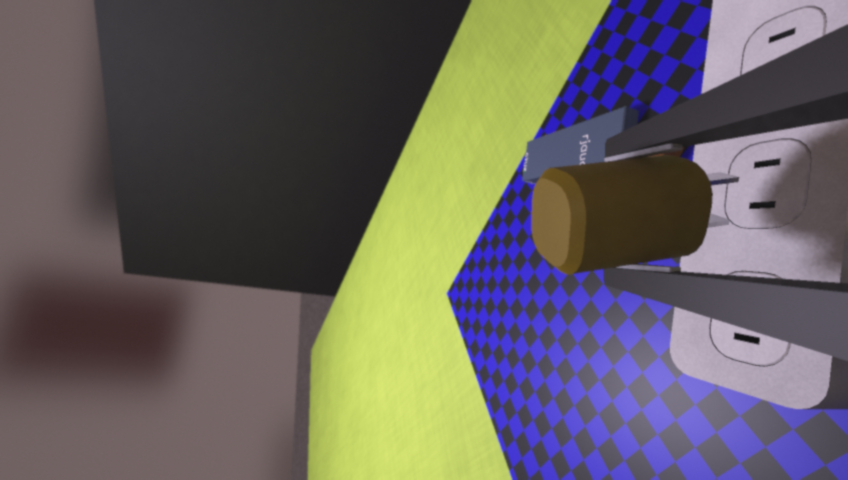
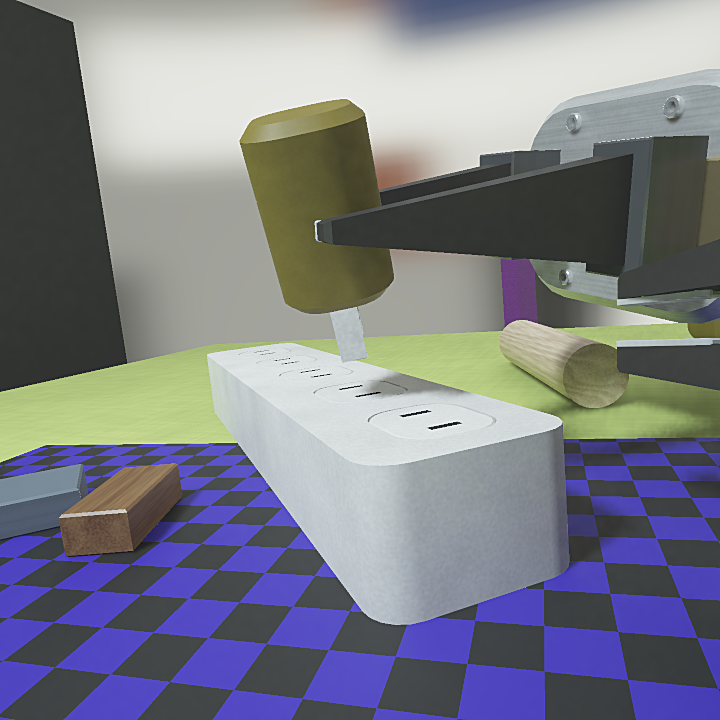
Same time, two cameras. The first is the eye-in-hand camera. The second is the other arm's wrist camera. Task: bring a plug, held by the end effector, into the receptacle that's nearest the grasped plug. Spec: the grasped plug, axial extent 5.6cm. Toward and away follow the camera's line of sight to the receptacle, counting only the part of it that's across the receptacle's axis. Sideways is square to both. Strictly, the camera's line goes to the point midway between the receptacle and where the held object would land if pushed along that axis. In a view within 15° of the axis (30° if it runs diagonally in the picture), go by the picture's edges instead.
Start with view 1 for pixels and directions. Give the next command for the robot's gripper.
Tilt the plug's tail end 21° up in the image and 5° toward the camera, pivoting on its leading end. Twist it 20° counterclockwise, as seen from its tail end. Move the plug 7 mm up in the image. Then guide it straight in.
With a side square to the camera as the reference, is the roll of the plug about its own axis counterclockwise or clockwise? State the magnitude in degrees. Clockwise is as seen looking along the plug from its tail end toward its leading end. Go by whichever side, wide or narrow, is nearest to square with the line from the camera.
Clockwise, 22°
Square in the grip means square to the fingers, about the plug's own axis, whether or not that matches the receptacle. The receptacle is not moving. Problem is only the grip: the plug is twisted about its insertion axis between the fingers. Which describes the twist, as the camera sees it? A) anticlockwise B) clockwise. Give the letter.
B
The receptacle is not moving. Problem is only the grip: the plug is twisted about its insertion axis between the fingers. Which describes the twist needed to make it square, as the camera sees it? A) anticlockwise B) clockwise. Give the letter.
A
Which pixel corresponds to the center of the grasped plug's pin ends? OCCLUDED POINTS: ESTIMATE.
[725, 198]
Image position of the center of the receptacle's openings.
[764, 184]
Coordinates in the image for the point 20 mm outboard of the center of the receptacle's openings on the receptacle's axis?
[722, 168]
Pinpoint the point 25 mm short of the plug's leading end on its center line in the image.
[650, 208]
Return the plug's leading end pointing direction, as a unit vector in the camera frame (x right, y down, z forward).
[0.98, -0.13, 0.17]
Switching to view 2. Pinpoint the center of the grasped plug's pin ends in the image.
[353, 347]
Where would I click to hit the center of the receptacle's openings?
[359, 390]
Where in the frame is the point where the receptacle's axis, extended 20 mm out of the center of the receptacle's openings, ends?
[351, 315]
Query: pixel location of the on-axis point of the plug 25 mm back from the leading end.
[331, 253]
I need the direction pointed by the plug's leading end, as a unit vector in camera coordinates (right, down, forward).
[0.19, 0.86, 0.48]
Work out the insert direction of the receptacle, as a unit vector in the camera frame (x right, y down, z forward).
[0.10, 0.98, 0.15]
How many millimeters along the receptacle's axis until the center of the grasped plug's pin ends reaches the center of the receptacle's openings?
13 mm
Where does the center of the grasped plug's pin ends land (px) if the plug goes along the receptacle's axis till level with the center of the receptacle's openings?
[358, 396]
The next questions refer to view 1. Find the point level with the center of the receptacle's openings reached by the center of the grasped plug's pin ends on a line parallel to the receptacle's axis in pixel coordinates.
[751, 206]
